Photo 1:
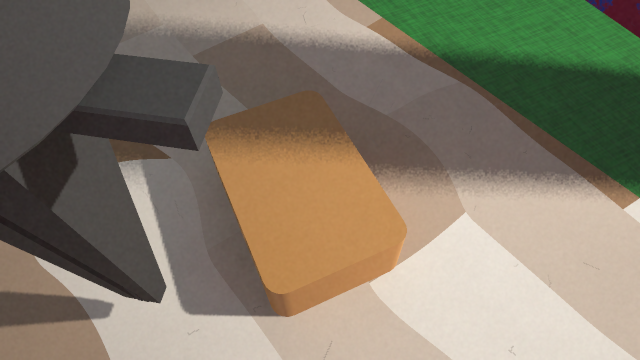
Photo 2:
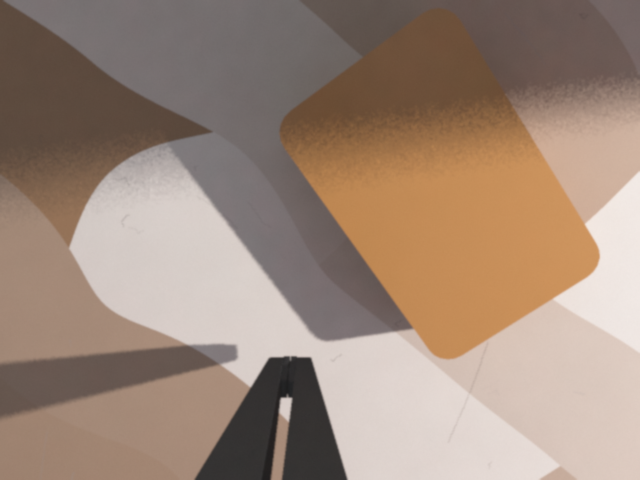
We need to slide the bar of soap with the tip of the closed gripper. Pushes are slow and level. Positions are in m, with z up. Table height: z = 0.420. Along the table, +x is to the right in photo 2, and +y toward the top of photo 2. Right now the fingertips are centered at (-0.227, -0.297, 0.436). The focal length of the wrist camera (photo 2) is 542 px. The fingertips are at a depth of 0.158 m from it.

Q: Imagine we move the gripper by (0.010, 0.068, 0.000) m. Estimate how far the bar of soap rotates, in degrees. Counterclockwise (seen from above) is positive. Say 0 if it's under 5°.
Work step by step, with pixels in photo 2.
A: The push goes from (290, 363) to (323, 126).
In photo 2, it goes mostly up.
The center of mass is at (434, 190).
The push's line passes left of the center of mass.
Pushing up, left of the center of mass, turns it clockwise.
Answer: -20

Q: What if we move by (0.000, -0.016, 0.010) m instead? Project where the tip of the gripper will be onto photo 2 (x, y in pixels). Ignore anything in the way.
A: (289, 432)

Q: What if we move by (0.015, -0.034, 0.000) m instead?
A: (341, 467)

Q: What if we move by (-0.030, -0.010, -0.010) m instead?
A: (196, 380)
